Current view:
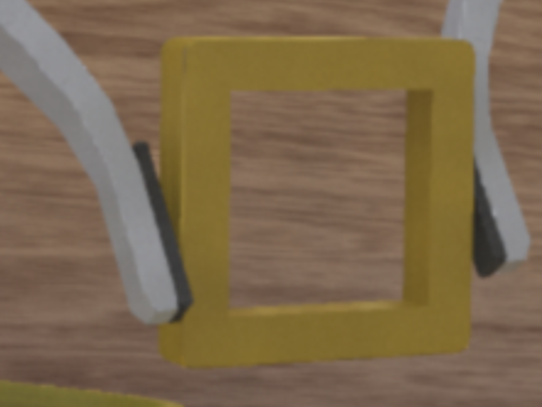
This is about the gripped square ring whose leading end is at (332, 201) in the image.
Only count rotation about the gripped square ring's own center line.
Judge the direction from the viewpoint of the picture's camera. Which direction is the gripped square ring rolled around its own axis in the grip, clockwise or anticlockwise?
Clockwise
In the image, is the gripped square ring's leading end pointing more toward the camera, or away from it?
Toward
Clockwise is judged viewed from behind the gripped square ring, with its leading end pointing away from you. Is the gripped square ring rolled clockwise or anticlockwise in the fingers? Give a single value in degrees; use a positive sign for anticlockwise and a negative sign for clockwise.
5
